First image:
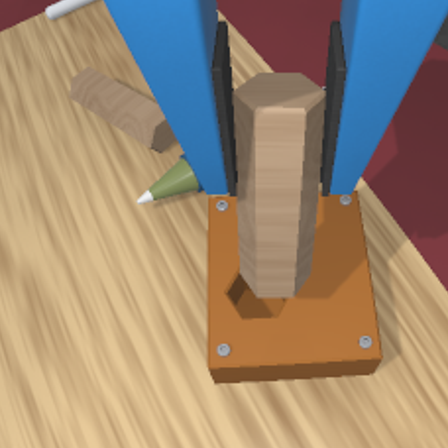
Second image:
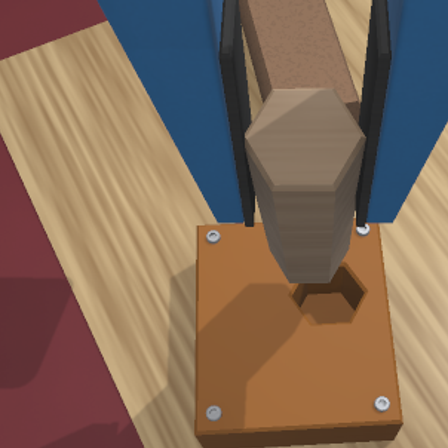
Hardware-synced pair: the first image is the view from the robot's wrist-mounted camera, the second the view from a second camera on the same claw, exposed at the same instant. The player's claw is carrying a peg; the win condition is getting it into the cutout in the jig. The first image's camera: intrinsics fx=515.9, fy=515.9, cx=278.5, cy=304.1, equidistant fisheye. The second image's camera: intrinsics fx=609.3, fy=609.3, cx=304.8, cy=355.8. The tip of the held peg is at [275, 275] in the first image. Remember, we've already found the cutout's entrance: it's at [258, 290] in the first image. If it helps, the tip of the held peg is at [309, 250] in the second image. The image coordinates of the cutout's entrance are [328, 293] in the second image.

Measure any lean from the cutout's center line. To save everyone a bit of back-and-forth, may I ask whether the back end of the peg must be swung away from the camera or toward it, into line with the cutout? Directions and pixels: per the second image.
Away
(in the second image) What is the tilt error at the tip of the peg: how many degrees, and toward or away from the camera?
14° away from the camera
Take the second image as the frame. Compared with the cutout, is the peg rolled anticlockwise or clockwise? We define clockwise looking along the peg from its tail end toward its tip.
clockwise
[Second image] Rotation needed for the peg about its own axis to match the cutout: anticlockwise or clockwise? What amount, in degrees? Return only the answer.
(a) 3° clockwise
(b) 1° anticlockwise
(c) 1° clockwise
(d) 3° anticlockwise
d
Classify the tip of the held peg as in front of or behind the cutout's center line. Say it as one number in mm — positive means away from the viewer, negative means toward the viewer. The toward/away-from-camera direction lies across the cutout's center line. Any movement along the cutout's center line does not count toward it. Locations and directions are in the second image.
3
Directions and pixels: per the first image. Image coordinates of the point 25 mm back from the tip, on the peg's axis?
[276, 214]
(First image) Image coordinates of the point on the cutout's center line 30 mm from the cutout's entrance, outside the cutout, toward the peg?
[255, 245]
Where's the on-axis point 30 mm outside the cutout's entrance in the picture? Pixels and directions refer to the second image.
[332, 237]
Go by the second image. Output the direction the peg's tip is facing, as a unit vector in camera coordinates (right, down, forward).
[0.02, 0.13, 0.99]
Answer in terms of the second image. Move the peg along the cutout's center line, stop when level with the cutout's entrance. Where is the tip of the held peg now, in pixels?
[308, 282]
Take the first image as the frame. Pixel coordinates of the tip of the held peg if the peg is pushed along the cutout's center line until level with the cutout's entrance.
[275, 299]
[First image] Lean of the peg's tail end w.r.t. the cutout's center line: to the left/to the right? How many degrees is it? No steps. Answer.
2° right
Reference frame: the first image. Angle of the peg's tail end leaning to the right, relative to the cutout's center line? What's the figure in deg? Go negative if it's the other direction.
2
